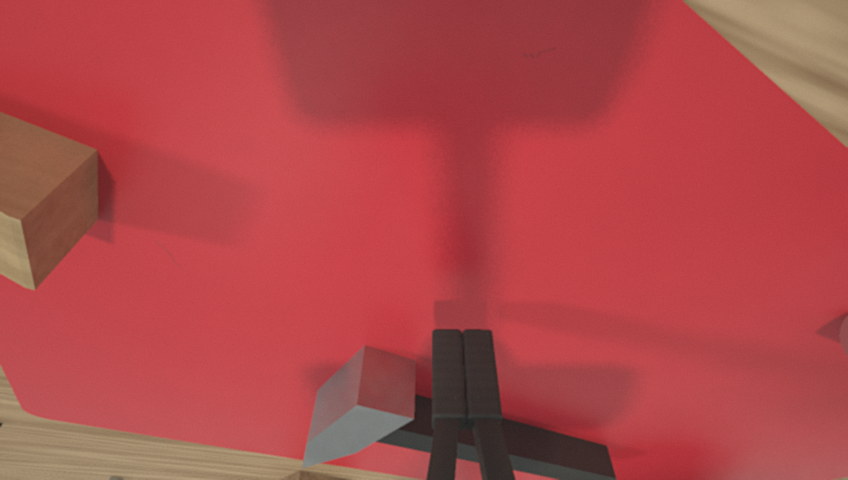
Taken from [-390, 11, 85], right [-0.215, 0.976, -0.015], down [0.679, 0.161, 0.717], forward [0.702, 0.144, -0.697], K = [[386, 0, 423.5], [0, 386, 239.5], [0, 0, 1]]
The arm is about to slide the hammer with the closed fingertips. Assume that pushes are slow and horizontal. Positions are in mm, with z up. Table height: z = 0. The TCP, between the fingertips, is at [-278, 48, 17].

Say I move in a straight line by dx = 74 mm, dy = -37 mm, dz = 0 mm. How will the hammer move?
It slides, and turns counterclockwise by about 25° (seen from above).

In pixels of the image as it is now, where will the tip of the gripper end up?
[339, 408]

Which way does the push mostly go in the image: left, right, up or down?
left
